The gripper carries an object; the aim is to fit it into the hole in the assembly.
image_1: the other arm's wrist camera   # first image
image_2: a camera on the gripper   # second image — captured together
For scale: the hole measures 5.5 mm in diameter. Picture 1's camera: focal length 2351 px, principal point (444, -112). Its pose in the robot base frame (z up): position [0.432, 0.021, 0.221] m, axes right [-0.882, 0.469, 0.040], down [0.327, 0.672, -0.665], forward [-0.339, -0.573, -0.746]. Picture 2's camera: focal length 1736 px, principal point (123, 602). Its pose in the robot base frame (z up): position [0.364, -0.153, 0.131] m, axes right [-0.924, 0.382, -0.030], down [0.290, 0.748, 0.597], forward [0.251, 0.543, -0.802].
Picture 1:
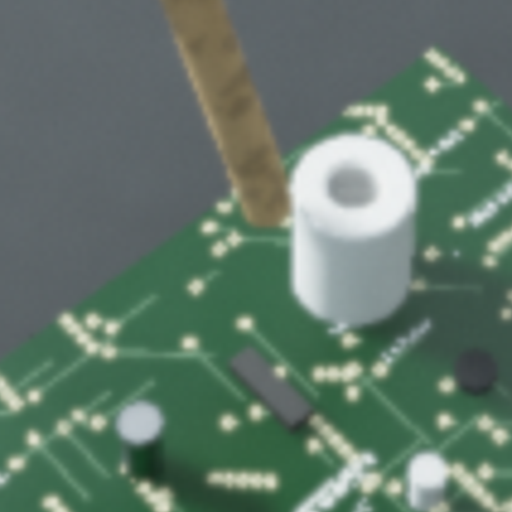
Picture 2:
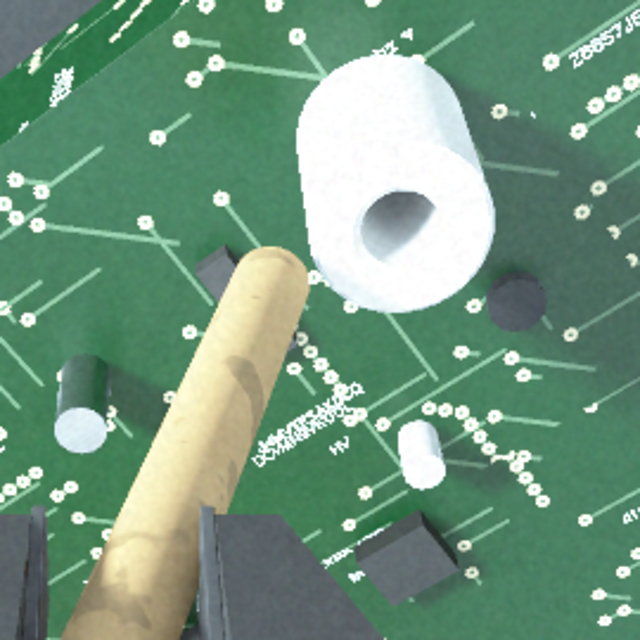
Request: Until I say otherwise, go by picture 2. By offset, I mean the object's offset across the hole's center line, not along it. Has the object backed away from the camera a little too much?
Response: Yes

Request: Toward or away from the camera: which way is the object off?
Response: Away from the camera

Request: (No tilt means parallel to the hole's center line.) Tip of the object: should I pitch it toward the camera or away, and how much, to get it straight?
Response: Toward, 6°

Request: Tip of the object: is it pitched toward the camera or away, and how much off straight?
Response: Away, 6°
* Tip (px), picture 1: (270, 206)
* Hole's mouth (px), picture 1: (354, 185)
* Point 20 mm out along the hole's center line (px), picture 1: (356, 65)
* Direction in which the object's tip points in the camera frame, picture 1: [0.17, 0.68, 0.71]
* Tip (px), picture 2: (271, 283)
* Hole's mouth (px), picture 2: (402, 232)
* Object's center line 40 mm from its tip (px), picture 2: (138, 598)
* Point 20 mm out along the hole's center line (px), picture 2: (436, 378)
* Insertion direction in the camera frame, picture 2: [0.03, -0.60, 0.80]
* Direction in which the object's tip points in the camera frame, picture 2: [0.23, -0.54, 0.81]
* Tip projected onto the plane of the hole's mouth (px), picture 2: (270, 272)
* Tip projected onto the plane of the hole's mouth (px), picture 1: (270, 215)
